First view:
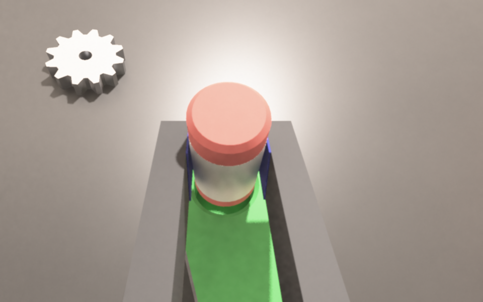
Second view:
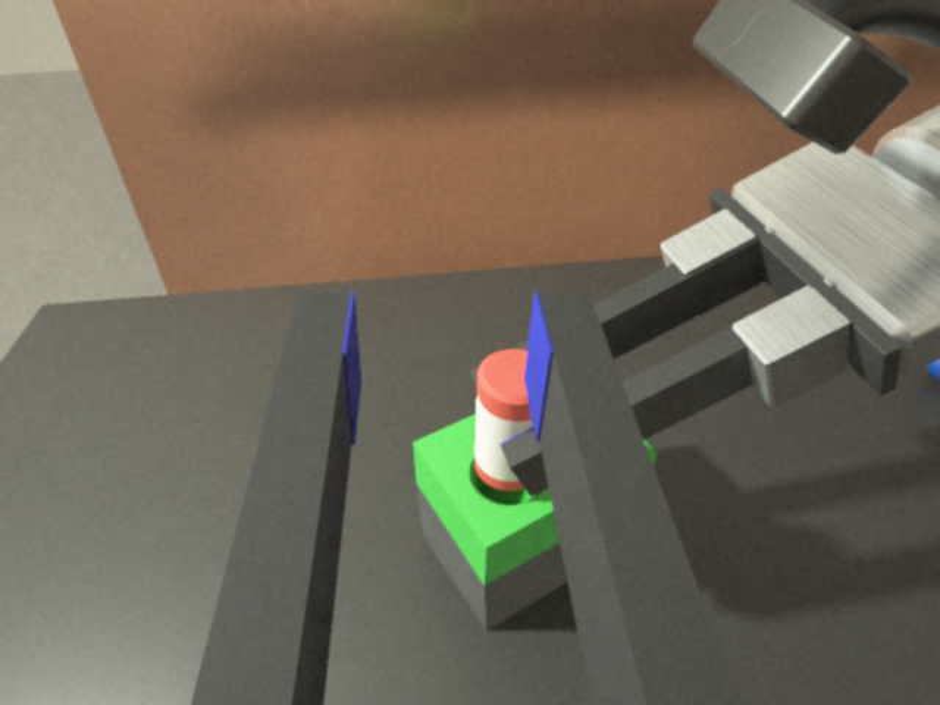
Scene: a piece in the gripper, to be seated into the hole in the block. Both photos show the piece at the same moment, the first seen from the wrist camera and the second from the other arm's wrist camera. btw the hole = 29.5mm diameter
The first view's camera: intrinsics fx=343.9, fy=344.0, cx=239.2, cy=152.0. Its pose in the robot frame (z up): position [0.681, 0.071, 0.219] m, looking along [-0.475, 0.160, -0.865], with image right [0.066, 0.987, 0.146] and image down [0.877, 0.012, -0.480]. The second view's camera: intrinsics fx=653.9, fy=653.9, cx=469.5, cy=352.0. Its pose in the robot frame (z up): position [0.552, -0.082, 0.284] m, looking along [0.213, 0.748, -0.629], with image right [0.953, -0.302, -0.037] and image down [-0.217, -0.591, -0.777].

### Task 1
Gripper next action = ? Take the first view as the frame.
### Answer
It's lined up and straight, so push it straight in.
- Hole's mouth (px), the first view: (224, 183)
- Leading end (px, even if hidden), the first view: (225, 178)
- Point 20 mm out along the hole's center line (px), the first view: (225, 165)
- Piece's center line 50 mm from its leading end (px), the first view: (228, 121)
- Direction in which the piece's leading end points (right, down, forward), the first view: [-0.06, 0.46, 0.89]
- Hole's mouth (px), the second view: (508, 472)
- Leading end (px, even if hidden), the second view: (508, 465)
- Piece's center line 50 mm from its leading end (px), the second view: (515, 382)
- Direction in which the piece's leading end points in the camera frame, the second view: [-0.02, 0.73, 0.69]
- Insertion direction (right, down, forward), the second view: [-0.01, 0.73, 0.68]
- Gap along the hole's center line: 5 mm
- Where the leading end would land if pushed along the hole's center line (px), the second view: (507, 472)
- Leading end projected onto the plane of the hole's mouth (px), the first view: (225, 182)
